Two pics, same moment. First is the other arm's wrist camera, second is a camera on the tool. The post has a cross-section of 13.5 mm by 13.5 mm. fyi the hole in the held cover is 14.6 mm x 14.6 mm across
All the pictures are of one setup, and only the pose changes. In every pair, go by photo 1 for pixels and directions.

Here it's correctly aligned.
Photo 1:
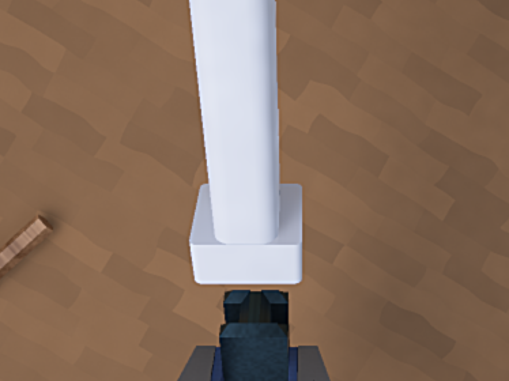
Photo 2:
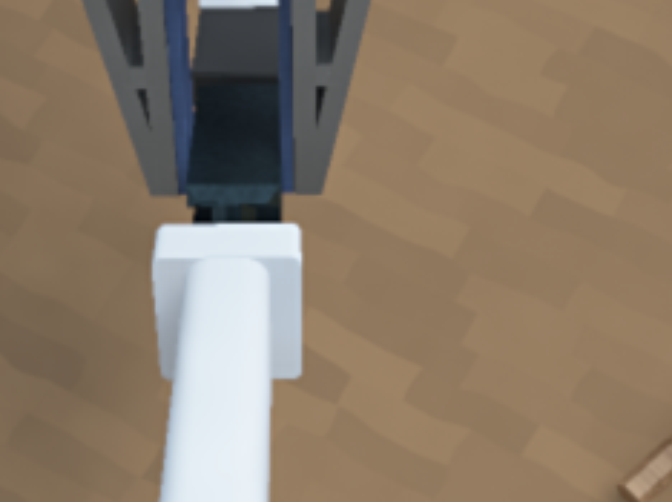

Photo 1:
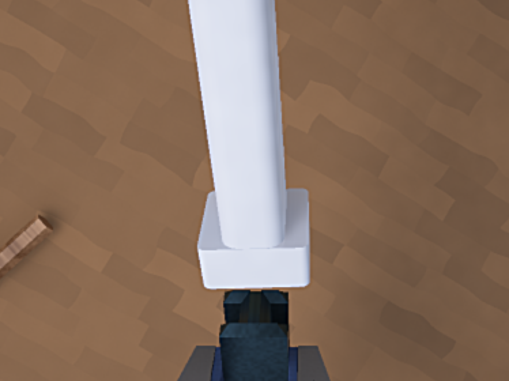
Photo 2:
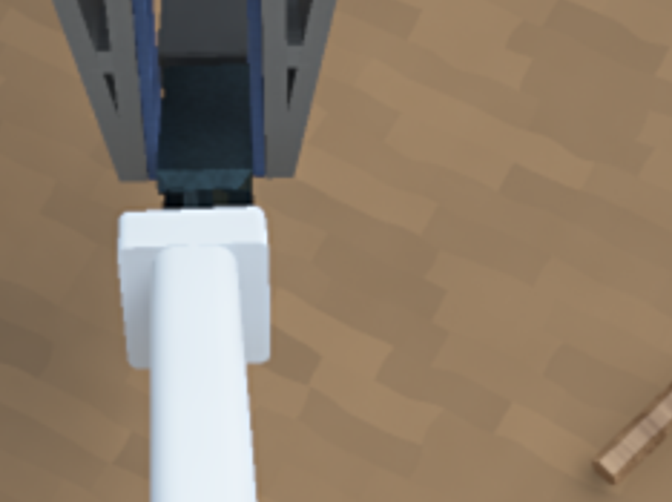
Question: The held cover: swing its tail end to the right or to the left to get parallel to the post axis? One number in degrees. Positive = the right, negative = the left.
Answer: 2.0
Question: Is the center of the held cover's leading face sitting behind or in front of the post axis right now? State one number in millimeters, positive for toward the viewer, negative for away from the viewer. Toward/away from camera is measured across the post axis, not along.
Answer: 0
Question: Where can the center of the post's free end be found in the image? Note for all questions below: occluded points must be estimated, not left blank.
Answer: (254, 306)
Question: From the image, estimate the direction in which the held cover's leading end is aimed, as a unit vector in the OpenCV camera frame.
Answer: [0.04, 0.75, 0.66]
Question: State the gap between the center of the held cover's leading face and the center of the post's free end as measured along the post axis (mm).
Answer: 12 mm

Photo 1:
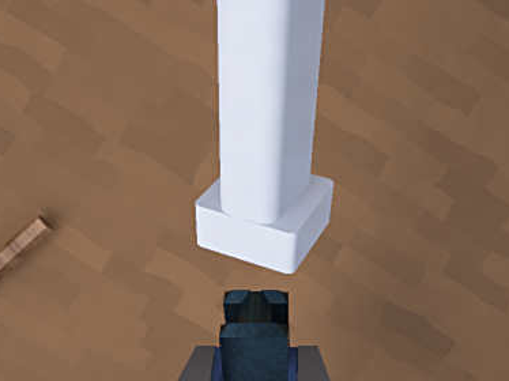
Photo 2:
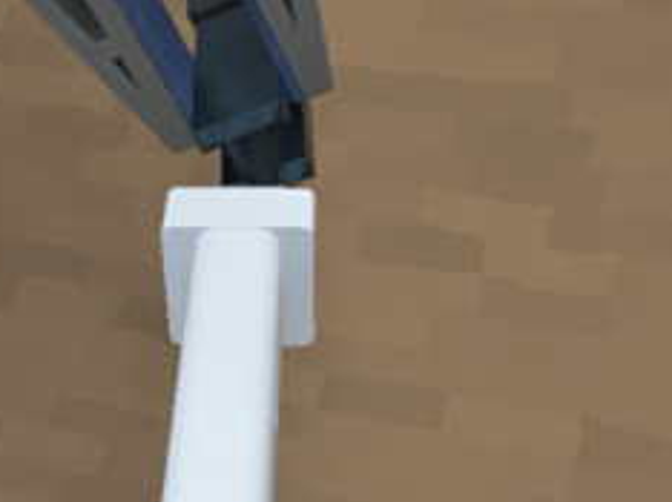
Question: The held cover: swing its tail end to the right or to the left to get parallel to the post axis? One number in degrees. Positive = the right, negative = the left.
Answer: -3.8
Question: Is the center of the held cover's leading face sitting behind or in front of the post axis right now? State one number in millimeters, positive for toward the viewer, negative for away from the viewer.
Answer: -2
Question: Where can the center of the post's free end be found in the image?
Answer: (254, 306)
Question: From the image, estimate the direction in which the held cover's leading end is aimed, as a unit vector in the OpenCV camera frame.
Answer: [-0.07, 0.74, 0.67]
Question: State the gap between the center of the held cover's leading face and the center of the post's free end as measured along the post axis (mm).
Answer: 17 mm
